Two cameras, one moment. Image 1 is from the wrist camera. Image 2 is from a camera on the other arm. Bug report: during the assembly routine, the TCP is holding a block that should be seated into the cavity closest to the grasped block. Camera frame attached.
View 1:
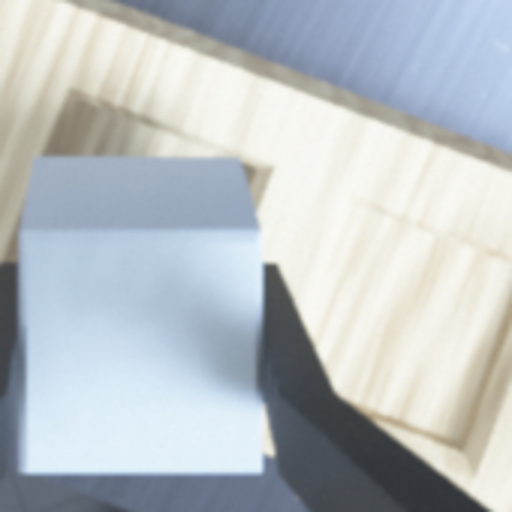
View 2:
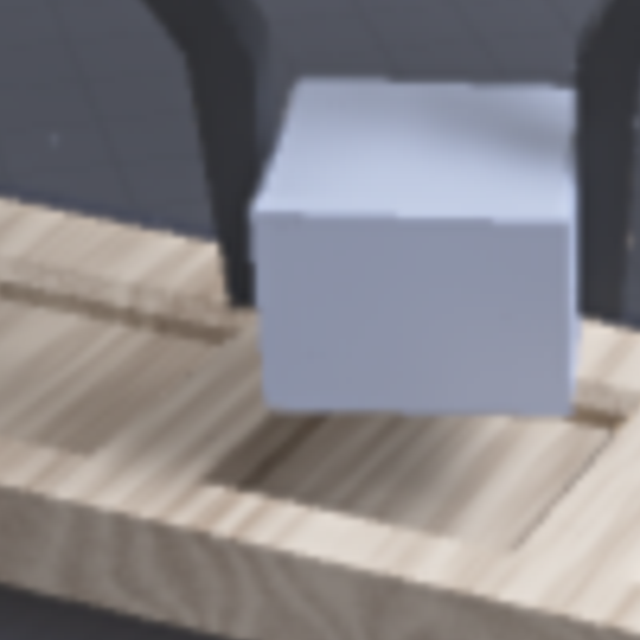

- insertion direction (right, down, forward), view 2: [-0.07, 0.85, 0.52]
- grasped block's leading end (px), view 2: (434, 347)
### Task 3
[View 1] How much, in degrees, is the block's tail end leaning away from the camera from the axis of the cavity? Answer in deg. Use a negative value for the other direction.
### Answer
0
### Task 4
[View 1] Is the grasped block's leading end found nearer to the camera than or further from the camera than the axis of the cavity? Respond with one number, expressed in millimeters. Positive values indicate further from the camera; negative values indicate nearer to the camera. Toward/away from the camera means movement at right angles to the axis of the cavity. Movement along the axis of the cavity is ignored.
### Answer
-1
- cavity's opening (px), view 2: (432, 436)
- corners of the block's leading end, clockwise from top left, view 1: (41, 160), (231, 159), (231, 349), (41, 350)
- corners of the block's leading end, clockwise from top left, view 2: (315, 280), (579, 288), (562, 419), (276, 411)
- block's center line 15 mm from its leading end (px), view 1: (139, 318)
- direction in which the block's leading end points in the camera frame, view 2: [-0.07, 0.85, 0.52]
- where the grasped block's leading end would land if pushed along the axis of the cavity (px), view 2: (438, 430)
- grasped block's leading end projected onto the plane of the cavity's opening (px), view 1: (135, 221)
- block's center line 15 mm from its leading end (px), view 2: (429, 212)
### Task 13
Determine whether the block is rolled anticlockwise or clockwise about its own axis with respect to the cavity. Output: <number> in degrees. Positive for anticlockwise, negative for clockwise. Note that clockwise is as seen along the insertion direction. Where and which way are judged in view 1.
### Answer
21
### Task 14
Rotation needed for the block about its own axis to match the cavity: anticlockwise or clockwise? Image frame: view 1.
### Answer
clockwise
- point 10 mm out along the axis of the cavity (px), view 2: (428, 349)
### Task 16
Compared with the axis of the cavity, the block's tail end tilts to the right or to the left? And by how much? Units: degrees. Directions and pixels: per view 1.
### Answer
0°
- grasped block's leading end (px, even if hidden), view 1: (136, 255)
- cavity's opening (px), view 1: (132, 229)
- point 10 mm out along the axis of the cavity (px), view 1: (133, 265)
